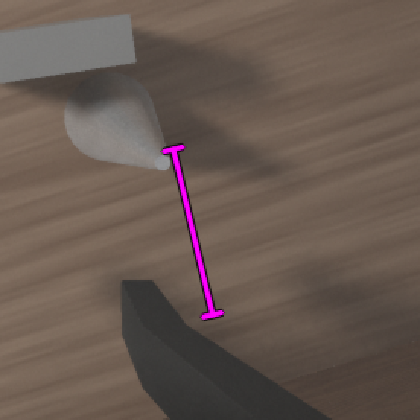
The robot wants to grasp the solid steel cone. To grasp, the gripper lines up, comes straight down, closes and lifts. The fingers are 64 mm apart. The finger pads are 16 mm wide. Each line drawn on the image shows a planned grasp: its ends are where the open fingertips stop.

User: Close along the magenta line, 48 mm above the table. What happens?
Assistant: A finger hits the solid steel cone on the way in.
